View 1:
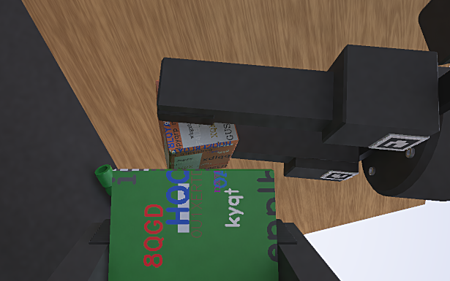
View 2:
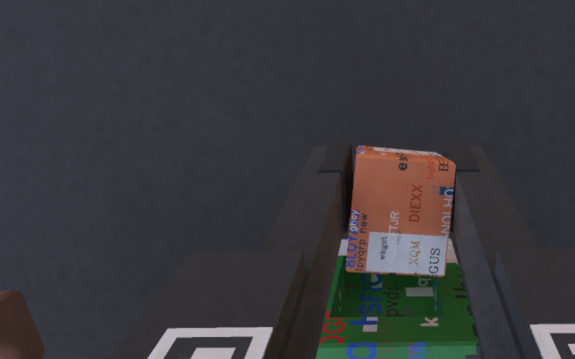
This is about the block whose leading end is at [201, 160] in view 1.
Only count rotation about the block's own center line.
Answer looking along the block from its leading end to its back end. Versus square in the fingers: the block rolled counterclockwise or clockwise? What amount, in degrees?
Clockwise, 5°

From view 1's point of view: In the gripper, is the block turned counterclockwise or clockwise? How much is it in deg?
Clockwise, 5°

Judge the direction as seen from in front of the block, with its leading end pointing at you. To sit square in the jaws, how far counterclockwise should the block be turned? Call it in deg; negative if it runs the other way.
5
